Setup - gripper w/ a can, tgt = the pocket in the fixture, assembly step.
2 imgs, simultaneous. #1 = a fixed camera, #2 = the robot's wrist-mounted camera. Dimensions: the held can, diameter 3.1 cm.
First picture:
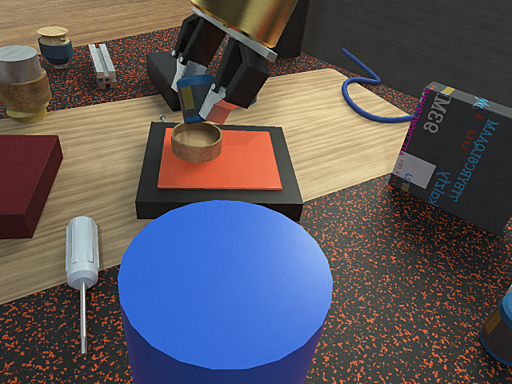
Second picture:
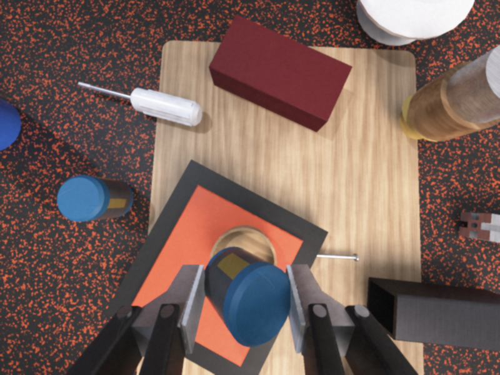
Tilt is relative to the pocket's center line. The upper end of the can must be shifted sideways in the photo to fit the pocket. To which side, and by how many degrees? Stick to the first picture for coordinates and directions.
Right, 12°

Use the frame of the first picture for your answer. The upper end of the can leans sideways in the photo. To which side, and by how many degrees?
Left, 12°

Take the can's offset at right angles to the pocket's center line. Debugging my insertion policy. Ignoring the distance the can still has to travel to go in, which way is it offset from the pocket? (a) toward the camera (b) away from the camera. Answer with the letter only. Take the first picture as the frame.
a

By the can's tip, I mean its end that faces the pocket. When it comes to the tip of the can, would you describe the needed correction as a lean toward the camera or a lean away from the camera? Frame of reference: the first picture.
Away

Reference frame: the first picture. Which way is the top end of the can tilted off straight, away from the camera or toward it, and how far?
Away from the camera, 29 degrees

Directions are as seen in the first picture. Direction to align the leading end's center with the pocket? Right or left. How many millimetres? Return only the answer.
Left, 5.1 mm
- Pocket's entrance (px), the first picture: (197, 133)
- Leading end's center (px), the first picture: (203, 121)
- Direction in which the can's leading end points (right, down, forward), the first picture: [0.17, 0.97, 0.20]
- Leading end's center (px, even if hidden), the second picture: (228, 274)
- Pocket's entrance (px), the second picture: (243, 262)
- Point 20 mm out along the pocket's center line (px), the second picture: (242, 274)
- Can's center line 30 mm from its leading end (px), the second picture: (258, 300)
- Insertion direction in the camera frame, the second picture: [-0.01, 0.07, 1.00]
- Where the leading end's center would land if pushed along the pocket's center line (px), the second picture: (231, 264)
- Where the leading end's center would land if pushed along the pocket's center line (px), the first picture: (203, 137)
